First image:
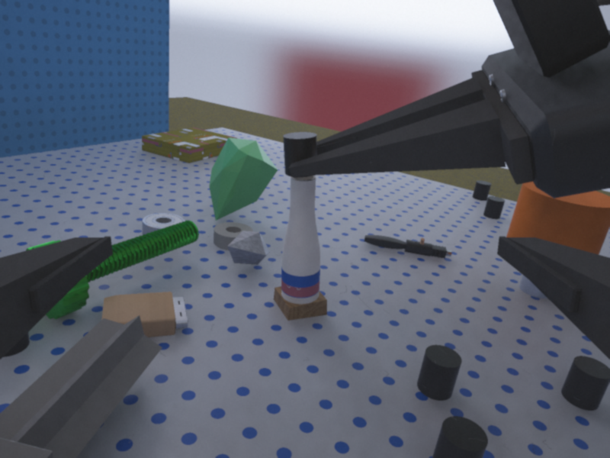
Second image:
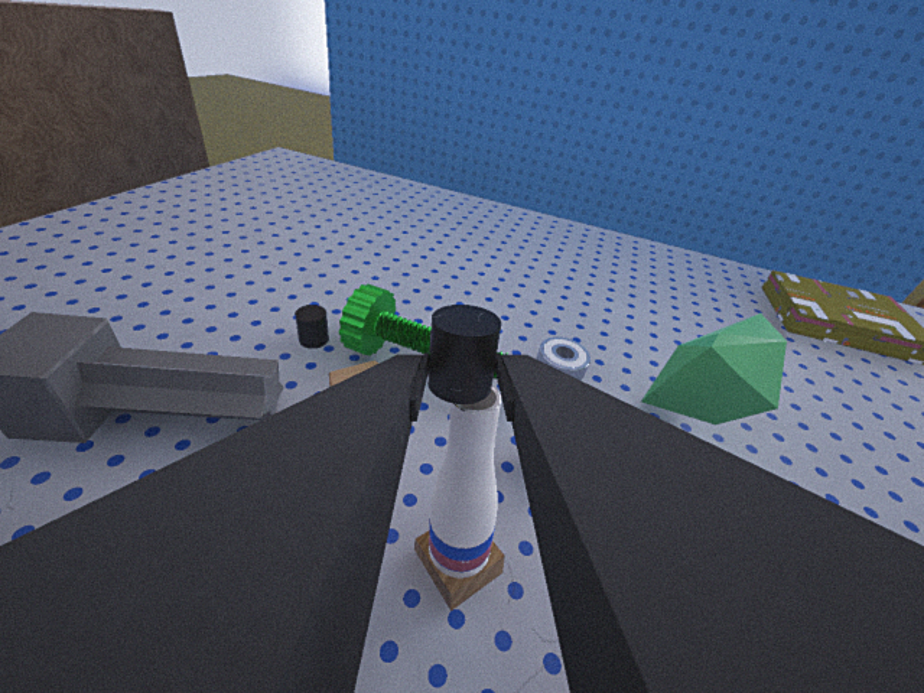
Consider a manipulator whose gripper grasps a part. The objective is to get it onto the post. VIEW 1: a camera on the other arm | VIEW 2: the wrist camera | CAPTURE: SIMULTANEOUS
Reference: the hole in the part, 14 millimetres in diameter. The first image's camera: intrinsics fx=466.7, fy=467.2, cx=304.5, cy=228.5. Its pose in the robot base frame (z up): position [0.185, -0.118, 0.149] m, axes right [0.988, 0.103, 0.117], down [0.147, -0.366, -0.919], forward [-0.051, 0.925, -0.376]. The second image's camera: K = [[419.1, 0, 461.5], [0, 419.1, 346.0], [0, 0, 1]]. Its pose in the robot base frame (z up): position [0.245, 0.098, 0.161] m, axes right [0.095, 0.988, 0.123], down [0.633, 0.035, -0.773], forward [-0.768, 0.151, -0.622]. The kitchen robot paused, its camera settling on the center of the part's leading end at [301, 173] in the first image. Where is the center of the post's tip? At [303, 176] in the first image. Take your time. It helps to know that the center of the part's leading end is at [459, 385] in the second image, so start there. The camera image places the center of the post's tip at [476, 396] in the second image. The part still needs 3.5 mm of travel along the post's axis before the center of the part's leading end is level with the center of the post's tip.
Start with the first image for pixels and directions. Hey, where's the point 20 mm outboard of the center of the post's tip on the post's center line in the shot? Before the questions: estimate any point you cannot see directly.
[304, 139]
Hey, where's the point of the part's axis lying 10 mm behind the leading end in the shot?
[300, 153]
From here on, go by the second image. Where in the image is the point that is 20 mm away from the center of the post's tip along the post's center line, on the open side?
[482, 333]
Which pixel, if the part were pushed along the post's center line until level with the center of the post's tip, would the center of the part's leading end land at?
[458, 395]
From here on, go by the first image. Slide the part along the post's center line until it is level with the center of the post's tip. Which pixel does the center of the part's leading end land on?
[301, 179]
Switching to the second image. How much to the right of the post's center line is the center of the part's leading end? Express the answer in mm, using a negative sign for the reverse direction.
-4.6
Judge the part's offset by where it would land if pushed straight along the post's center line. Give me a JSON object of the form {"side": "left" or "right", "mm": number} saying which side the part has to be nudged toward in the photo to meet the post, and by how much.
{"side": "right", "mm": 4.6}
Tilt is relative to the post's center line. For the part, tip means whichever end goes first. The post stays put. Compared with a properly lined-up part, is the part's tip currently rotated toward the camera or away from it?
The tip is rotated 3.9° toward the camera.
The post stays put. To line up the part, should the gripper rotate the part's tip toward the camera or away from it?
Rotate the tip 3.9° away from the camera.
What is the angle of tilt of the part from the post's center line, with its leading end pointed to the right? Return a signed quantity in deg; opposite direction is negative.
-1.3
